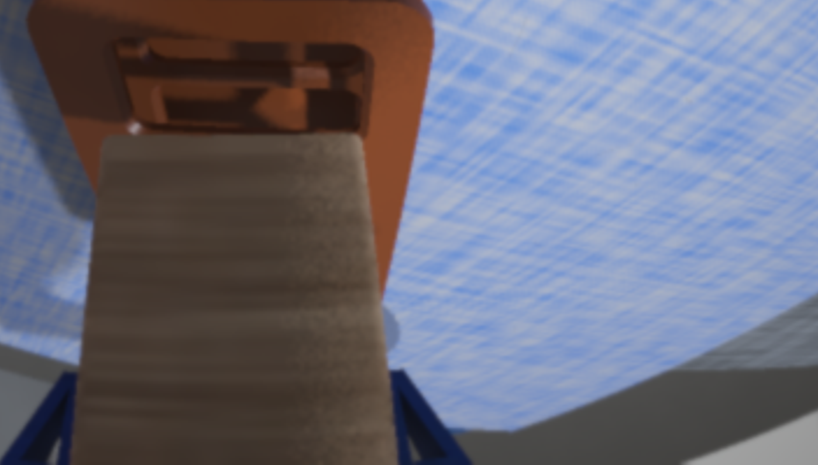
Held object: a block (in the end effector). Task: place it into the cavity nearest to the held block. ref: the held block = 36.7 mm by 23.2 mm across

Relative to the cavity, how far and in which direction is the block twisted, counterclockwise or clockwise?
It's twisted 4° clockwise.
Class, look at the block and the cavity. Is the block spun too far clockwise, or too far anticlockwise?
clockwise
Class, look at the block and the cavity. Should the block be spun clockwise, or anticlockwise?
anticlockwise
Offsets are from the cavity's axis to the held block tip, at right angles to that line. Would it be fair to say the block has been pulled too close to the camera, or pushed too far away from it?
pushed
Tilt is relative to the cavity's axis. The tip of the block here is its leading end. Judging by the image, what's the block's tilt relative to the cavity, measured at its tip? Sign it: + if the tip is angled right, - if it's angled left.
-6°
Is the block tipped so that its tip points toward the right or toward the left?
Its tip points toward the left.
